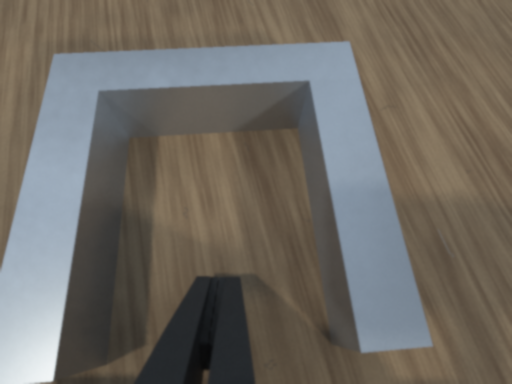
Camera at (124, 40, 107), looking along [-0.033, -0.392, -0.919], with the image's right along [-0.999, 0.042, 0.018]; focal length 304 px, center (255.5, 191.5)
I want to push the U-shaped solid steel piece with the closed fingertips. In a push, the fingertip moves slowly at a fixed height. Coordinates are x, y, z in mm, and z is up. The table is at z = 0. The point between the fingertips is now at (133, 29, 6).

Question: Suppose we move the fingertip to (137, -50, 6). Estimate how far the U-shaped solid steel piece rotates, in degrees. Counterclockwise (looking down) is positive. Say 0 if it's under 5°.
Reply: 0

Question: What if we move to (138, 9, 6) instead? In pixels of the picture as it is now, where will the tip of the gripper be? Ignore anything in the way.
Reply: (205, 227)
